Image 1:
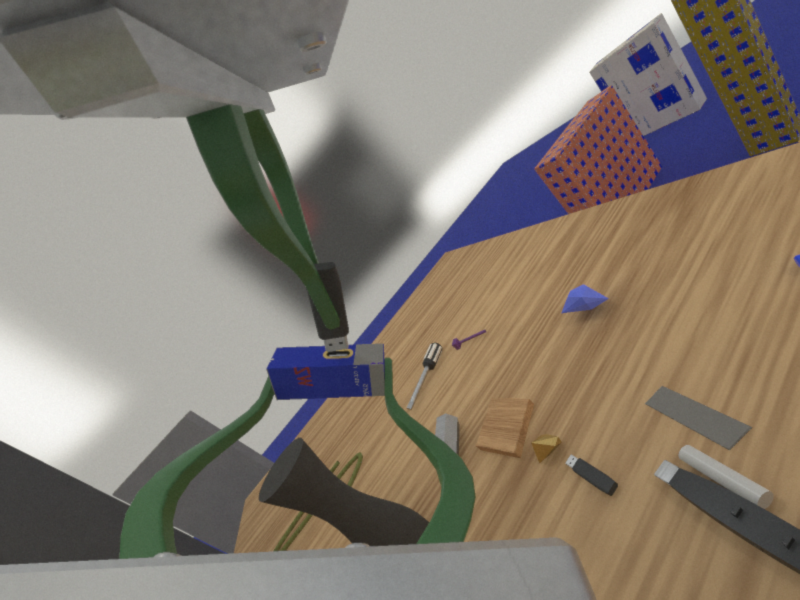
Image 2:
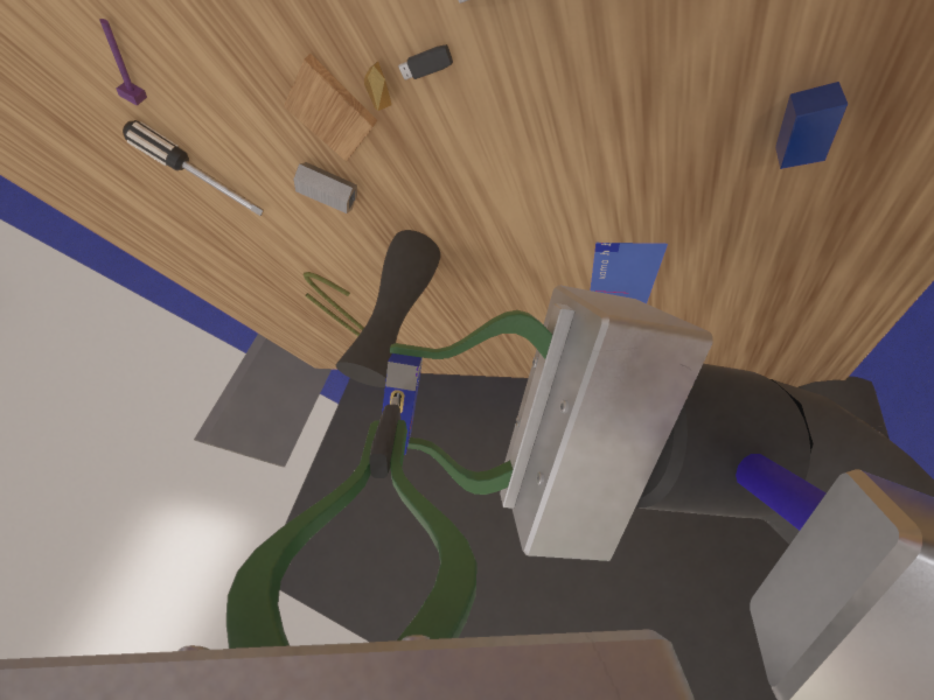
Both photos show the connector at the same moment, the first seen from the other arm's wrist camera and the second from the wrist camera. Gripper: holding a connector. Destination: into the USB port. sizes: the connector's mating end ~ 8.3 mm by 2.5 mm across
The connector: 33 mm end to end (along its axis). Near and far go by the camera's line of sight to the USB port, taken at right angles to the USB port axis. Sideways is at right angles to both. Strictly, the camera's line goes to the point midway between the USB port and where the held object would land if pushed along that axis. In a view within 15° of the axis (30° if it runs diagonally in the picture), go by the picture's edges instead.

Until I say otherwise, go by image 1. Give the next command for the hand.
Roll the connector 9.1 degrees clockwise, as seen from its rear end. Then guide it straight in.

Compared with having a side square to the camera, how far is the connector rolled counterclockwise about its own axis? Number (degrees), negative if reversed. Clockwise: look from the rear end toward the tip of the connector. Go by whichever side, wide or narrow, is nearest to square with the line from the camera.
-6.7

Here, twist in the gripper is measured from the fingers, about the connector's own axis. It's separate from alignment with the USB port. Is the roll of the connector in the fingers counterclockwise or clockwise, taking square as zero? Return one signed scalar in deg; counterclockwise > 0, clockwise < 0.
-3.0
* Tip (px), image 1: [337, 348]
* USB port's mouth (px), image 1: [338, 353]
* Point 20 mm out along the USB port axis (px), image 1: [330, 307]
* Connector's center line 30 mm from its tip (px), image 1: [321, 275]
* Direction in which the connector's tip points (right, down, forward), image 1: [0.05, 0.84, 0.54]
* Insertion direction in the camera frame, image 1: [0.02, 0.86, 0.51]
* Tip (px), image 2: [395, 405]
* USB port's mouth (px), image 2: [396, 402]
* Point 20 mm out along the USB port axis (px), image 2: [386, 432]
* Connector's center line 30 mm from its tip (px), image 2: [380, 458]
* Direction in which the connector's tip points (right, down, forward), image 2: [-0.03, -0.39, 0.92]
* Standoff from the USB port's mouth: 2.5 mm
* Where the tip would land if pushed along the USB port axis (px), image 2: [397, 402]
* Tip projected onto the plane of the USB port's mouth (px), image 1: [338, 353]
